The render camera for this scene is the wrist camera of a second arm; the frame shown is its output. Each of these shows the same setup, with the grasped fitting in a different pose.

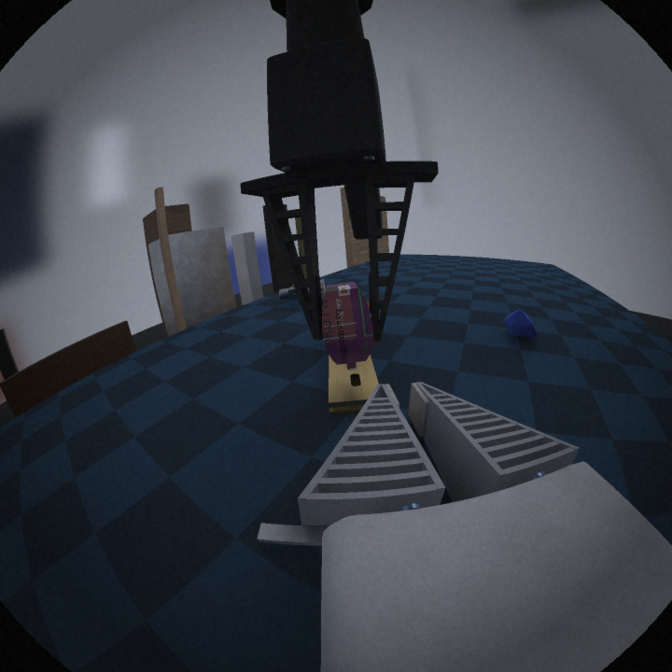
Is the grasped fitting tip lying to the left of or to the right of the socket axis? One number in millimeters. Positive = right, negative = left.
-1.8
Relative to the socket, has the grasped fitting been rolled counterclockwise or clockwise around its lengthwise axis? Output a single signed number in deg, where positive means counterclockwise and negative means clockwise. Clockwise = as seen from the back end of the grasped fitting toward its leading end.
+1
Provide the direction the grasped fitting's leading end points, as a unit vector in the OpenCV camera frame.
[0.13, 0.93, 0.35]

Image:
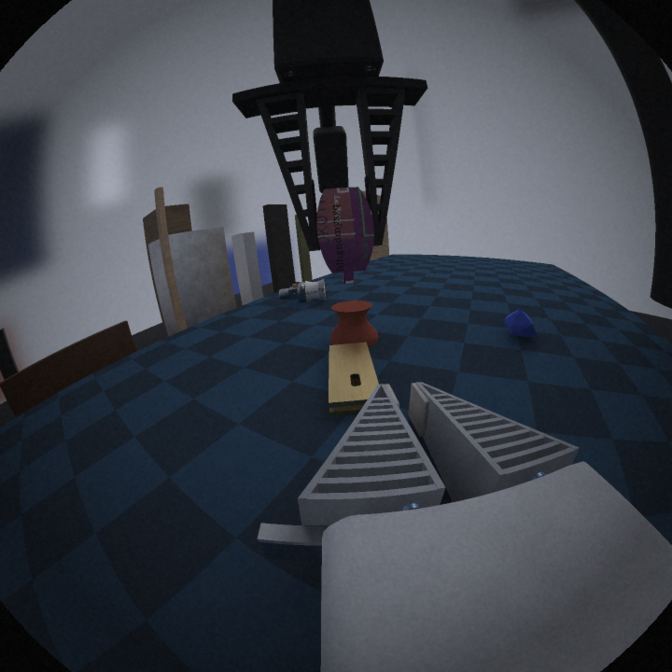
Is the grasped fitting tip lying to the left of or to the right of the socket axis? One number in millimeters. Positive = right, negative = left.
0.0
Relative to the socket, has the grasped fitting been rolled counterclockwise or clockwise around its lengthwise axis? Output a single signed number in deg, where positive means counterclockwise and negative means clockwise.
0
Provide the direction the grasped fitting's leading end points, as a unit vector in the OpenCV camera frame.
[0.09, 0.92, 0.37]

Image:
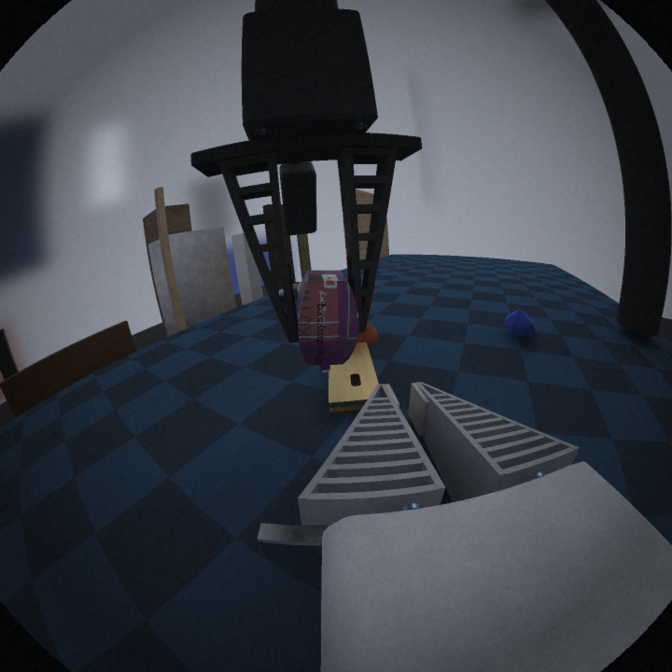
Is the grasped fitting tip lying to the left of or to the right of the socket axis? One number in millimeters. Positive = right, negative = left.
-15.7
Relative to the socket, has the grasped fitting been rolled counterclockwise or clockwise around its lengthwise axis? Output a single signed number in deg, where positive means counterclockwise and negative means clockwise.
+7
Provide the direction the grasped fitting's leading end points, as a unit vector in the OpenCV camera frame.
[-0.04, 0.89, 0.45]

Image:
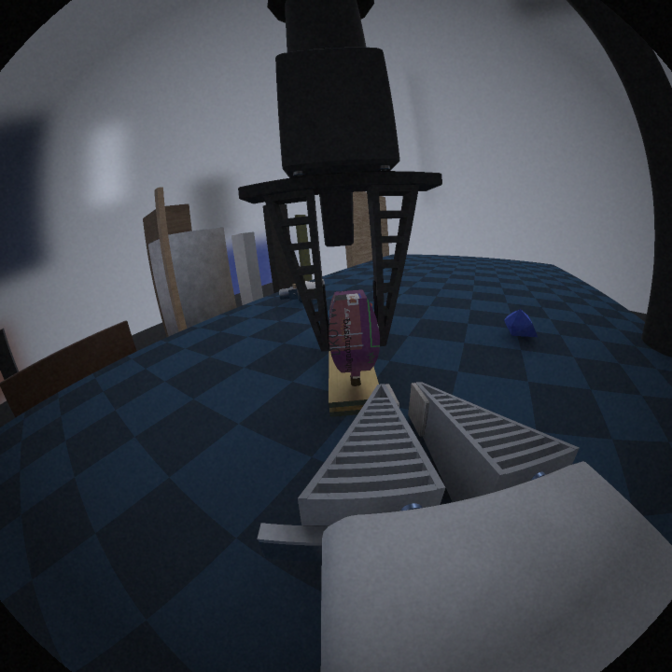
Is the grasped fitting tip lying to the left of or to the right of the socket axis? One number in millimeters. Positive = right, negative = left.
+0.1
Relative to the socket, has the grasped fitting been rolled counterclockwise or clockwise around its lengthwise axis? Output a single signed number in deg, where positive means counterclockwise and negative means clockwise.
0
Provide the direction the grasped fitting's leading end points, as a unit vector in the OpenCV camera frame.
[0.09, 0.93, 0.37]

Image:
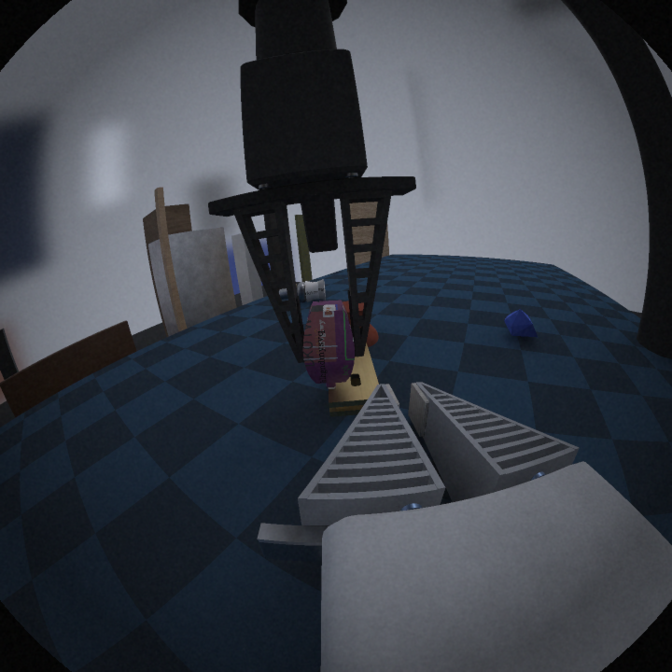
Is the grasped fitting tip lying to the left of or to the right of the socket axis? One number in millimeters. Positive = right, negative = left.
-13.8
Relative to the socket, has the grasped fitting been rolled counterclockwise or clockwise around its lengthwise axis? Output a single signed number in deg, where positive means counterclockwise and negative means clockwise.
+1
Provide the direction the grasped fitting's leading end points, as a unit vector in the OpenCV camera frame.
[0.04, 0.93, 0.37]

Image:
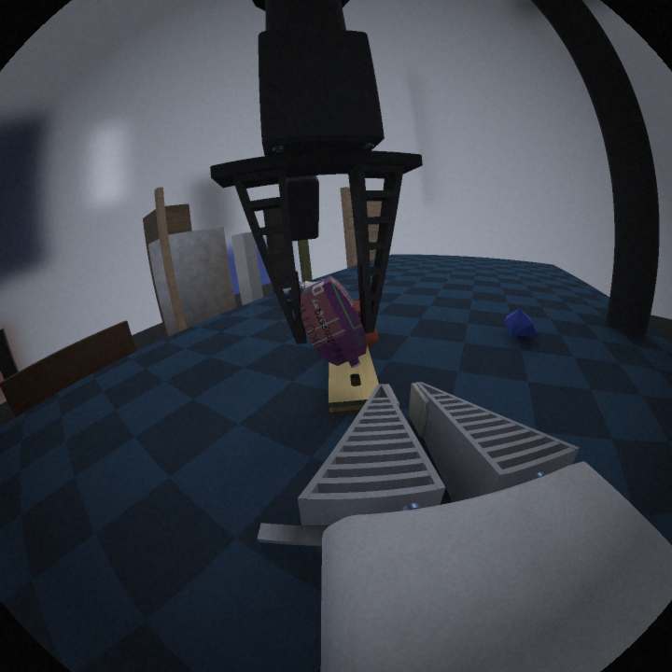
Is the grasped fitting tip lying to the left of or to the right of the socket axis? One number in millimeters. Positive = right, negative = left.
+0.5
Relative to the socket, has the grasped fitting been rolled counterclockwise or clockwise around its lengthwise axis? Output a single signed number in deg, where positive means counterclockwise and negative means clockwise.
+1
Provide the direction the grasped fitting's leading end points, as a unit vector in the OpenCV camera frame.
[0.43, 0.84, 0.32]

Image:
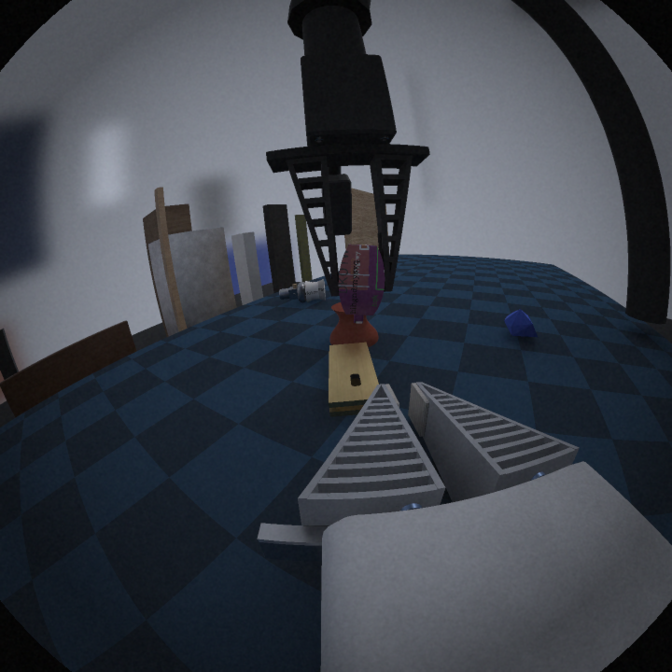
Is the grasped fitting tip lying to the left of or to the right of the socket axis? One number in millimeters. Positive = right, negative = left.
+3.9
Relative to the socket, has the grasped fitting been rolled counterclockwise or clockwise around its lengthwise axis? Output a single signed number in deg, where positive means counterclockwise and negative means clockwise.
-4
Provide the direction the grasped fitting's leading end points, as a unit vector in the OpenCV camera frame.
[-0.03, 0.94, 0.35]

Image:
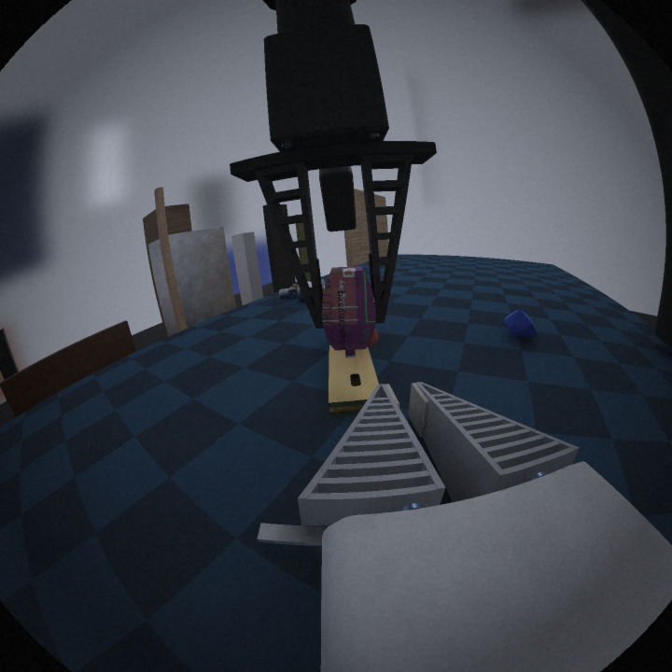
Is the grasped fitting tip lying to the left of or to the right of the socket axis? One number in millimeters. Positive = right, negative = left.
-1.8
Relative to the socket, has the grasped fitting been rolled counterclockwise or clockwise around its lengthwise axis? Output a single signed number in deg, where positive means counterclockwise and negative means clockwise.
-2
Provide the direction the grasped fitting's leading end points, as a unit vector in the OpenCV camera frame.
[0.06, 0.93, 0.36]
